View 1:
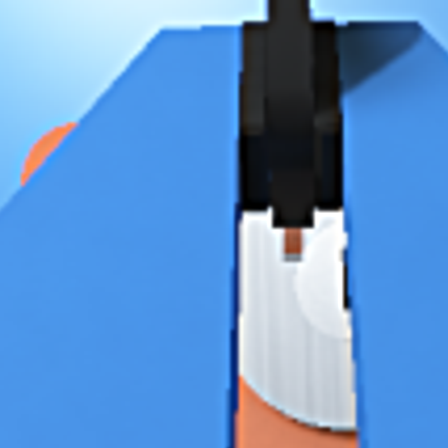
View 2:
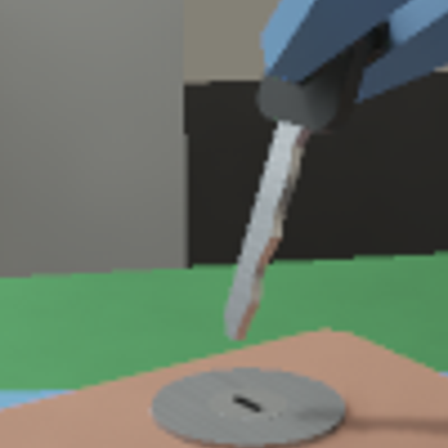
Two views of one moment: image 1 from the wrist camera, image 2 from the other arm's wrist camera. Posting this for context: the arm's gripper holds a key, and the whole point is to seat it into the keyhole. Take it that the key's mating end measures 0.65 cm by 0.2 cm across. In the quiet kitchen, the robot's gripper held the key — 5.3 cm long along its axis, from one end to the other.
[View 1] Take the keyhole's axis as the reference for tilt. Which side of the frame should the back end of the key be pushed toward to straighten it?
Left

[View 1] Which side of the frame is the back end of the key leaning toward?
Right

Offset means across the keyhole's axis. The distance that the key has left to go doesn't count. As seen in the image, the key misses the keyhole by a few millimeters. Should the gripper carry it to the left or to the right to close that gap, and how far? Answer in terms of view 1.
To the right, 2.3 mm

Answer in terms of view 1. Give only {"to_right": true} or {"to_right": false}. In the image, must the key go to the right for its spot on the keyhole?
{"to_right": true}

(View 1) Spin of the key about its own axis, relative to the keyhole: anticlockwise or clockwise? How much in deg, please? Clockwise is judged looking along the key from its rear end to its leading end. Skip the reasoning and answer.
Clockwise, 0.8°
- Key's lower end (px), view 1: (293, 251)
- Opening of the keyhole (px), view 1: (353, 278)
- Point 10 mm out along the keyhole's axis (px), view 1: (321, 252)
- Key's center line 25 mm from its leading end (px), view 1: (291, 160)
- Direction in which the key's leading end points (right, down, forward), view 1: [0.07, 0.32, 0.94]
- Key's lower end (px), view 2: (235, 338)
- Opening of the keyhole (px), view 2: (247, 404)
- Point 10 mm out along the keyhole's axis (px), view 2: (248, 344)
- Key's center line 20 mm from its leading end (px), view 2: (271, 214)
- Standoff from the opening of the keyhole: 11.5 mm
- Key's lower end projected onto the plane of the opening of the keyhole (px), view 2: (235, 407)
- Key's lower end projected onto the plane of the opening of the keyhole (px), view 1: (331, 281)

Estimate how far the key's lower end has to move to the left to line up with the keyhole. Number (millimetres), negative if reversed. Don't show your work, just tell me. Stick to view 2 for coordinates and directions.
-1.9

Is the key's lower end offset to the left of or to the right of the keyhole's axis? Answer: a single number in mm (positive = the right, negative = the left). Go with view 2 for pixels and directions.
-1.9

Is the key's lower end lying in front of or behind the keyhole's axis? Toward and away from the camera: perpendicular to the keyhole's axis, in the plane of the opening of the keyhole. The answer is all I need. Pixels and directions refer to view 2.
In front

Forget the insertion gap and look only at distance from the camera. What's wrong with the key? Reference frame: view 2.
Too close to the camera.
